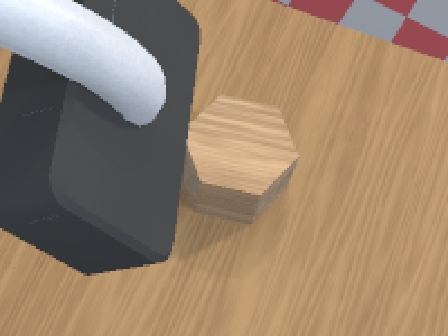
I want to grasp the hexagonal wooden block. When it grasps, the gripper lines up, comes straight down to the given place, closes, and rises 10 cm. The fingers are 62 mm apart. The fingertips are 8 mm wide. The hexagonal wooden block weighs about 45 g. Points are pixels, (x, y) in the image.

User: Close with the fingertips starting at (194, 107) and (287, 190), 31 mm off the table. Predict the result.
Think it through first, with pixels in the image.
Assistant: Way in: clear.
The fingers overlap it by 4 mm from their tips.
Width at the pads: 49 mm
Once gripped, the pads press on it head-on.
Weight: about 45 g
Center of mass: (235, 160), 1 mm horizontally from the middle of where it's gripped
The pads can hold that.
Answer: It's held firmly, and lifts cleanly.
